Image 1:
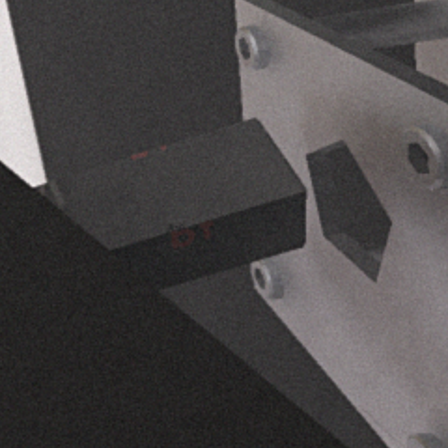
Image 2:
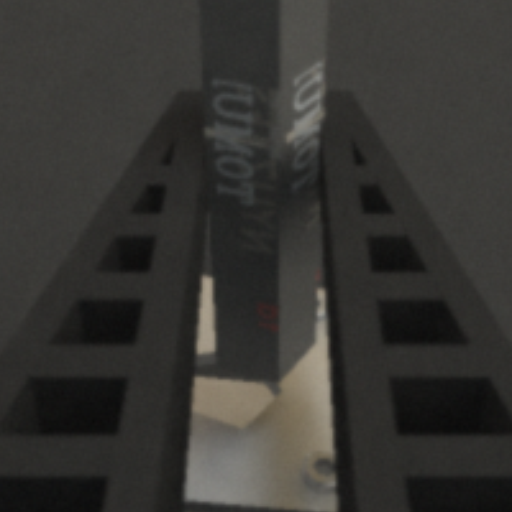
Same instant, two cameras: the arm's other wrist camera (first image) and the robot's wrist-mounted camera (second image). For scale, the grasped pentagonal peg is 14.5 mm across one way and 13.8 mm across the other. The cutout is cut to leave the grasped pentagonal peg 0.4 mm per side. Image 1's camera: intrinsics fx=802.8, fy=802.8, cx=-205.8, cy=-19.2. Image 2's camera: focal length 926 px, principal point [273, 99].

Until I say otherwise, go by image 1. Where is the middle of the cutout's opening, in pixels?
[346, 206]

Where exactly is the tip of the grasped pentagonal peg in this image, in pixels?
[272, 176]

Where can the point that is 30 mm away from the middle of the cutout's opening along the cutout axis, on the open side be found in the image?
[71, 243]

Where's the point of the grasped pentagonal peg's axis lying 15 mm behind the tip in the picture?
[141, 216]

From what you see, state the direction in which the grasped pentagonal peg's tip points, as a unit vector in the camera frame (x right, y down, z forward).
[0.94, -0.32, -0.07]

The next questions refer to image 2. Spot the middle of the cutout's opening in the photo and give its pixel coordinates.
[226, 384]

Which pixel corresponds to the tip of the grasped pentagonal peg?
[261, 345]

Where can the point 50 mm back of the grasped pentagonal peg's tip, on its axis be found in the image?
[258, 32]

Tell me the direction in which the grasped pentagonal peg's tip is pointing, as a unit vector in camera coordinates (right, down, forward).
[0.00, 0.85, 0.53]

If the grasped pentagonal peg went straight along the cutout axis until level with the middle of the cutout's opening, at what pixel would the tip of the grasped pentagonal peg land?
[254, 380]

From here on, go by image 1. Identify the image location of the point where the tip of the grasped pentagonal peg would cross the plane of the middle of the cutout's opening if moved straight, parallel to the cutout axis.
[337, 167]

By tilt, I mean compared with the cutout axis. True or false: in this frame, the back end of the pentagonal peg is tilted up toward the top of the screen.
False

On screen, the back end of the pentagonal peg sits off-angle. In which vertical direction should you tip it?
Up

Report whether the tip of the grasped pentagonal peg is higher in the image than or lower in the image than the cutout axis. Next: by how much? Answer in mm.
higher, 4.1 mm

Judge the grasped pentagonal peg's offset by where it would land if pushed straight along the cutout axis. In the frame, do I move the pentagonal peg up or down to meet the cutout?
down

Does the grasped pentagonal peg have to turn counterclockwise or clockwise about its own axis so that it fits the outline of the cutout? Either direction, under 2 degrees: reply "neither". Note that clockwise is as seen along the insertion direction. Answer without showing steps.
neither
